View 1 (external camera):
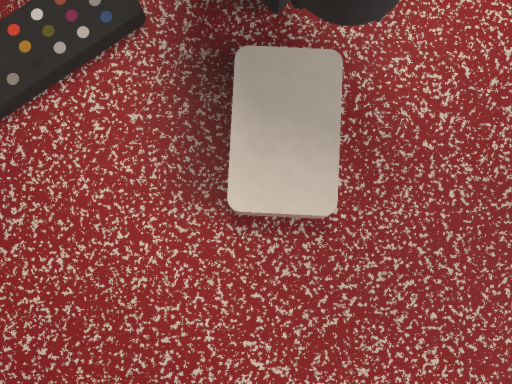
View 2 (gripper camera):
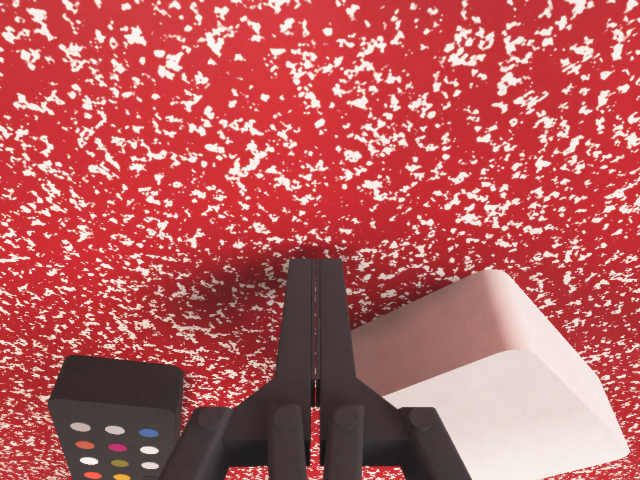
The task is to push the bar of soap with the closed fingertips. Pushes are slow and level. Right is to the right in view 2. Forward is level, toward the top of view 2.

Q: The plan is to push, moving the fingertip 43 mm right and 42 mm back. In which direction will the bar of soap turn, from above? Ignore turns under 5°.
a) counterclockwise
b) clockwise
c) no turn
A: c

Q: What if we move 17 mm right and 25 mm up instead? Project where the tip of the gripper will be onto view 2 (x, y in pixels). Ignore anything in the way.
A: (385, 355)
